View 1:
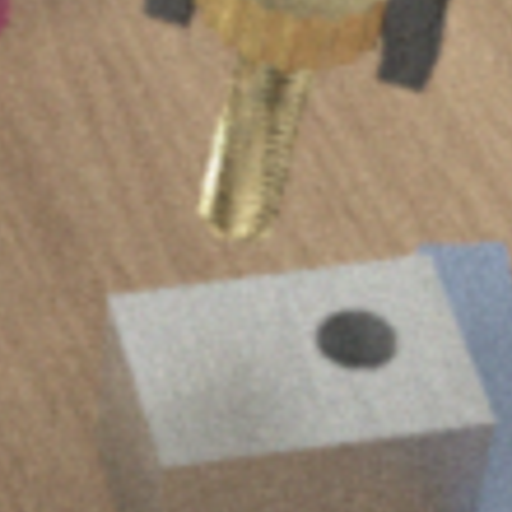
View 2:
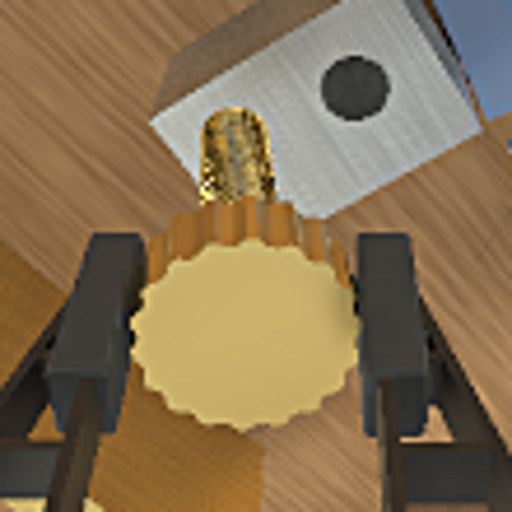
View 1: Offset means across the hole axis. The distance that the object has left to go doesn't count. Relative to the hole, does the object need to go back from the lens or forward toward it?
Forward toward the lens, 4 mm.

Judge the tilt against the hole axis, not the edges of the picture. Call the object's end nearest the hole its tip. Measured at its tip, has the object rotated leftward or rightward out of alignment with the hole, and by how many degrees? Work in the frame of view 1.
Leftward, 5°

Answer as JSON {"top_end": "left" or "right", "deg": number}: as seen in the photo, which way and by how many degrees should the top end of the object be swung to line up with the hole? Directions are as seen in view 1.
{"top_end": "left", "deg": 5}

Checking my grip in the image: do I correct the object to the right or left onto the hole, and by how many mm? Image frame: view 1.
Right, 21 mm
